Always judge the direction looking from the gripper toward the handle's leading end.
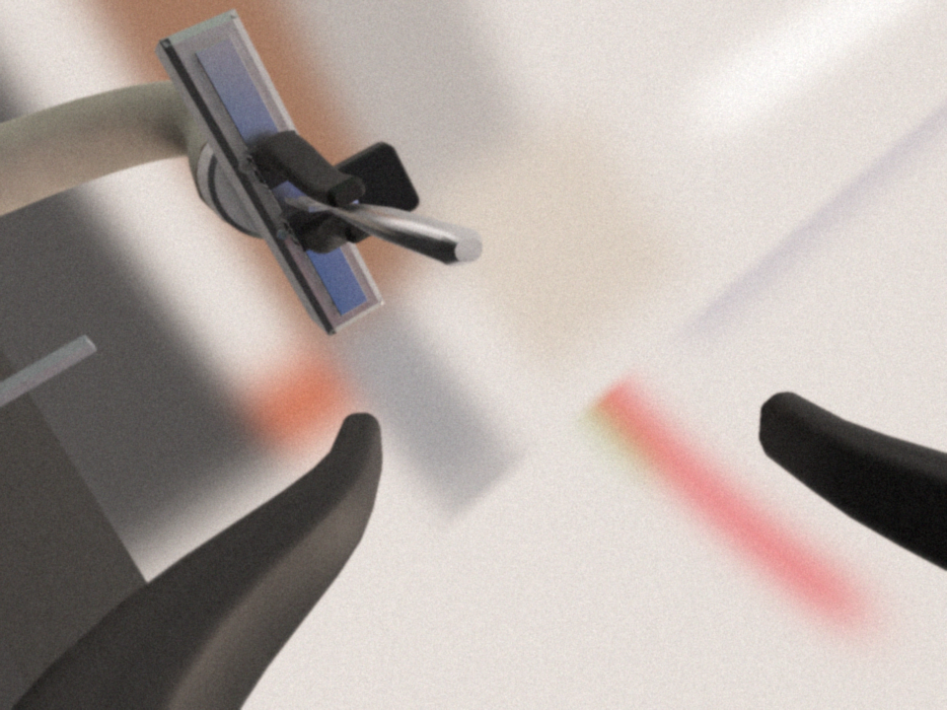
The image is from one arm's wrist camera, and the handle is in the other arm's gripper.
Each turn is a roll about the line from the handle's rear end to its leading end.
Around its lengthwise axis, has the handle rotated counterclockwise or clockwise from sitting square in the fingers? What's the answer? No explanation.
counterclockwise

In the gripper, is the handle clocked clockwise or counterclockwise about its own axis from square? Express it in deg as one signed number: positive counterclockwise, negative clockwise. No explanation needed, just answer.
+20
